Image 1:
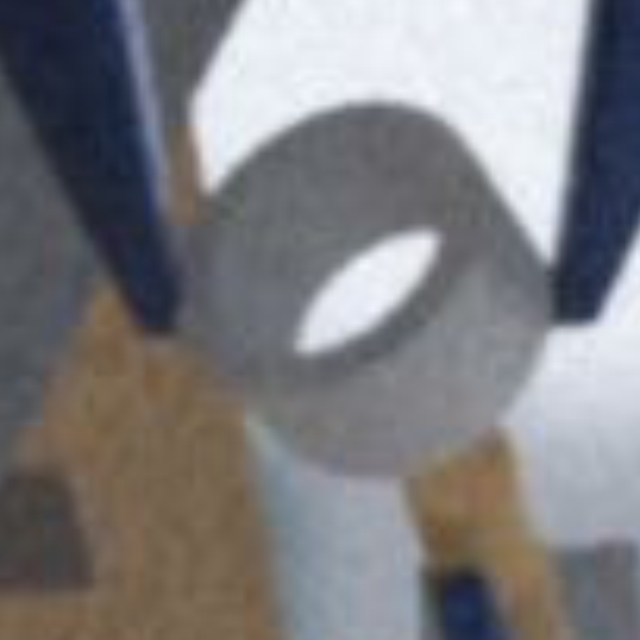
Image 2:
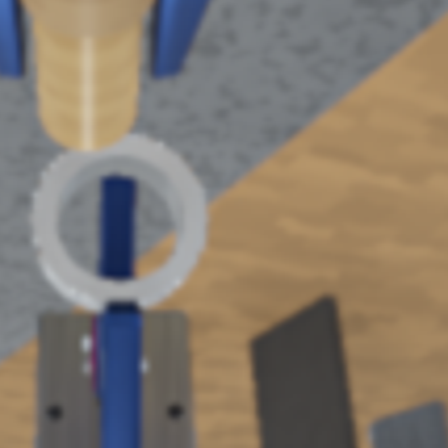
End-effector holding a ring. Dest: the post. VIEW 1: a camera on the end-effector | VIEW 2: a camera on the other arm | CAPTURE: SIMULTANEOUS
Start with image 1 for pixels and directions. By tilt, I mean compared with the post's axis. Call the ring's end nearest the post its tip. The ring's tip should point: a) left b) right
a
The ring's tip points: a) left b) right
b
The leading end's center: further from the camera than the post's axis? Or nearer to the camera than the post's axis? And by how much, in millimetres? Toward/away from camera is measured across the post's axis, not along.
Nearer, 6 mm
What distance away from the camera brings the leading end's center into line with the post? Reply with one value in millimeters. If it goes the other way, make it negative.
6
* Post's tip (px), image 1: [456, 466]
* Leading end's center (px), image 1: [402, 334]
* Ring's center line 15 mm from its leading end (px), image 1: [338, 258]
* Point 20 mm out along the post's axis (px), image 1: [432, 387]
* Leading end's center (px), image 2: [120, 217]
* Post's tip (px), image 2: [87, 108]
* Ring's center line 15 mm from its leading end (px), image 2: [116, 230]
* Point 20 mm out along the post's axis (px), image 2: [87, 166]
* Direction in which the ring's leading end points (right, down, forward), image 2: [0.02, -0.30, -0.95]
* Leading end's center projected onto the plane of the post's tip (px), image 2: [126, 108]
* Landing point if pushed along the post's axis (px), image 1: [457, 509]
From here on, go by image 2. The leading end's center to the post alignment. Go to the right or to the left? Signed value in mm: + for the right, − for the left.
-6
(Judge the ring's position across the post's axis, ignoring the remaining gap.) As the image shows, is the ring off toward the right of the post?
Yes
